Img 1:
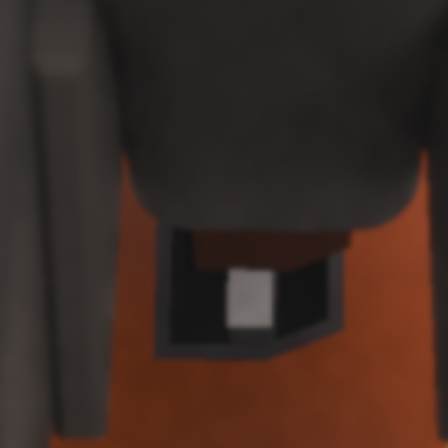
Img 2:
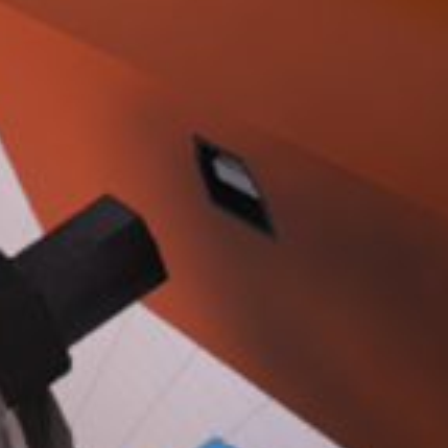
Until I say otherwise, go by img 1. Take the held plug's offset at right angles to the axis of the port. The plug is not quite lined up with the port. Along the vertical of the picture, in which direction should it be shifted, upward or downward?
Downward
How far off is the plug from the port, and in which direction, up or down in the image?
0.9 mm up
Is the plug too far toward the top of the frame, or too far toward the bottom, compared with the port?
Too far toward the top
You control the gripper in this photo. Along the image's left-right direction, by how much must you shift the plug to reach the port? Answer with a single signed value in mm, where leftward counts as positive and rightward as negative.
+1.5 mm
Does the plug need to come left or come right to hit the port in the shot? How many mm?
Left, 1.5 mm
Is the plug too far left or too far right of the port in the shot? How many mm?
Right, 1.5 mm
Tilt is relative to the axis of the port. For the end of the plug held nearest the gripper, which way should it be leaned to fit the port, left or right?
left
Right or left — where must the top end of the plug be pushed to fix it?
It must be pushed to the left.
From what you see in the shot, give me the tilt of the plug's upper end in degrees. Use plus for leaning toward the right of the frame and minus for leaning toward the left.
2°
